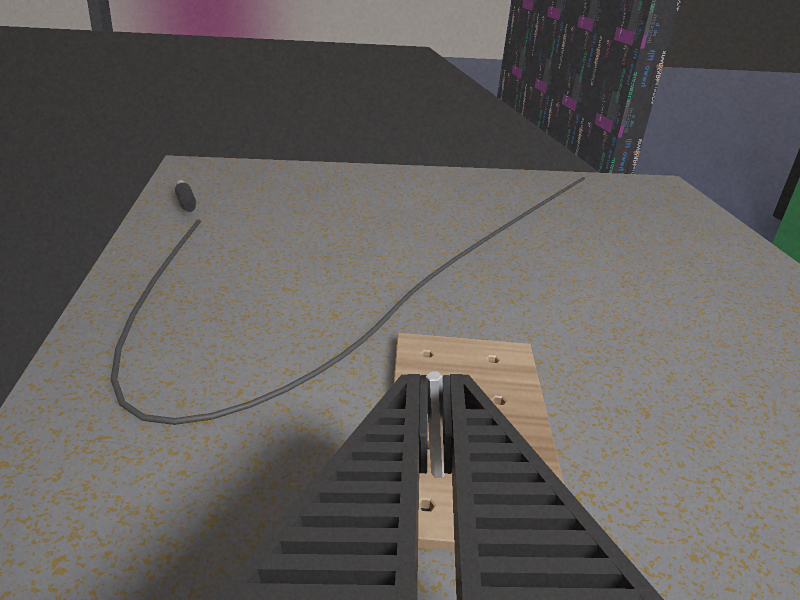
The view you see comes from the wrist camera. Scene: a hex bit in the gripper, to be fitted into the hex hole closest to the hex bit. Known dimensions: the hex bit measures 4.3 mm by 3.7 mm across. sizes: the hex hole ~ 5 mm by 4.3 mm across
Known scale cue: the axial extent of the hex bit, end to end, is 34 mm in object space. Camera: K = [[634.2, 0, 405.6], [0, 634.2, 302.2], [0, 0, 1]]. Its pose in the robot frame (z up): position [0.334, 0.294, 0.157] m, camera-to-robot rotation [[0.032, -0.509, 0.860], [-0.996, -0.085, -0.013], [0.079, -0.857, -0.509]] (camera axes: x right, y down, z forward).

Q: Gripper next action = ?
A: Swing the hex bit's tail end 8° right, pivoting on its tip. Move the hex bit 2.3 mm left and 6.5 mm away from the camera. Then guide it straight in.
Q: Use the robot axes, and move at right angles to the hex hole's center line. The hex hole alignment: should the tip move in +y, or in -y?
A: +y
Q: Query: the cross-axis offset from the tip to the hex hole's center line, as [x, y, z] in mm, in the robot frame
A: [6.7, 1.6, 0.0]
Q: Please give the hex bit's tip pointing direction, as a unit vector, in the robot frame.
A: [0.00, -0.14, -0.99]
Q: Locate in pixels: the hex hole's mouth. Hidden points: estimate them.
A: (426, 504)
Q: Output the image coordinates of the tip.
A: (438, 473)
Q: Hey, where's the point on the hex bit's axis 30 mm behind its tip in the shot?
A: (434, 389)
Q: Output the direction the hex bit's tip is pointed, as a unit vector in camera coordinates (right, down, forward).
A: [0.06, 0.86, 0.51]
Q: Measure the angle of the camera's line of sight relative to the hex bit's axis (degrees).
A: 44°
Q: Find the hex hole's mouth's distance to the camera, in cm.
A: 20.4 cm
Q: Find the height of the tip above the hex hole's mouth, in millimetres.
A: 20.2 mm
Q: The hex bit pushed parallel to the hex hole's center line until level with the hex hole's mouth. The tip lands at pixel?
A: (431, 522)
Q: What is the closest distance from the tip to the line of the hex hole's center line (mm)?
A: 6.9 mm
